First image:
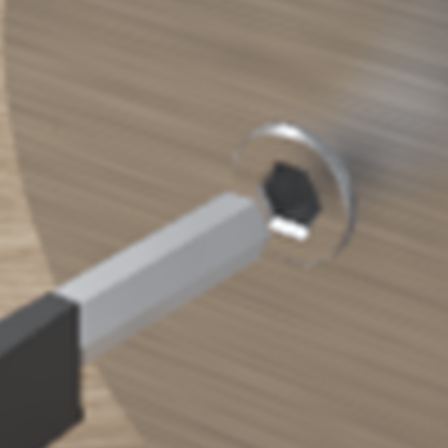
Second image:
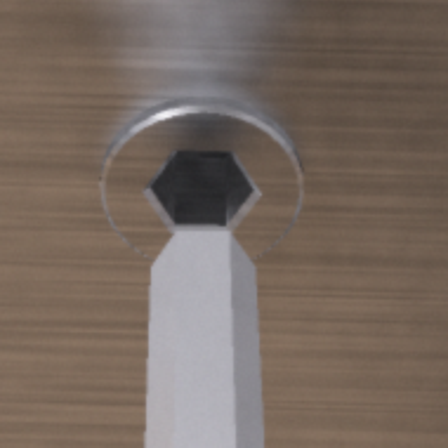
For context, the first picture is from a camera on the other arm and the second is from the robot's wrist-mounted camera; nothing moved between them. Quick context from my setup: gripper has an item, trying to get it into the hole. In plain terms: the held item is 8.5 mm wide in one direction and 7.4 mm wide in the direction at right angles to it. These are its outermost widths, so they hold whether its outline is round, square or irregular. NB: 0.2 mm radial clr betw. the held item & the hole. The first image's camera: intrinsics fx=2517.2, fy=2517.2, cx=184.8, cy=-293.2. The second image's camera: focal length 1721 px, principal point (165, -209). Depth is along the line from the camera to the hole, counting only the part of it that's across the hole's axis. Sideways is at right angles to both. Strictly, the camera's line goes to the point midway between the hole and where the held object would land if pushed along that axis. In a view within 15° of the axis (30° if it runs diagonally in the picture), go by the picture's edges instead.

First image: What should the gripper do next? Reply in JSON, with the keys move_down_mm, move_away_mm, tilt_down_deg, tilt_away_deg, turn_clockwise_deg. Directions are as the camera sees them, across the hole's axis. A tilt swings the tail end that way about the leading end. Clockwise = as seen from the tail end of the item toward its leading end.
{"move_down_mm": -0.1, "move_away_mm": -0.1, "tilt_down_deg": 0, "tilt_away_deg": 0, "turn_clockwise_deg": 2}
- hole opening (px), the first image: (288, 197)
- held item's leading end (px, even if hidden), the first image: (244, 224)
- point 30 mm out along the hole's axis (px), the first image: (133, 288)
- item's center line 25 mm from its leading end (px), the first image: (111, 303)
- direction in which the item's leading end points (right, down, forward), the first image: [0.62, -0.20, 0.76]
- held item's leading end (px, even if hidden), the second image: (203, 262)
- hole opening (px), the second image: (202, 193)
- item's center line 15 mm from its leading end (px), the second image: (204, 397)
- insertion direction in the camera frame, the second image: [0.01, -0.42, 0.91]
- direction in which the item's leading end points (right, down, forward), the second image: [0.01, -0.42, 0.91]
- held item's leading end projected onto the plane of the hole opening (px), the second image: (202, 194)
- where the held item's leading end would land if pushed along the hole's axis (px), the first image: (288, 198)
